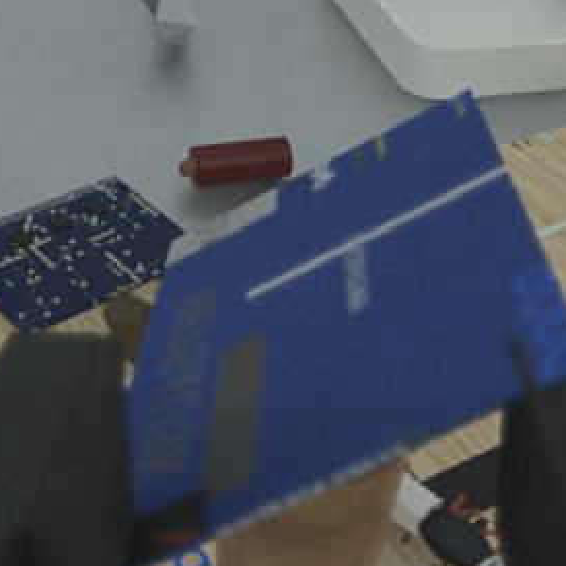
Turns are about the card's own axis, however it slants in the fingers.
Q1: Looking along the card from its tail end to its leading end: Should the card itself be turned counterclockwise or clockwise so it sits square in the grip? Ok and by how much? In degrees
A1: 29 deg clockwise
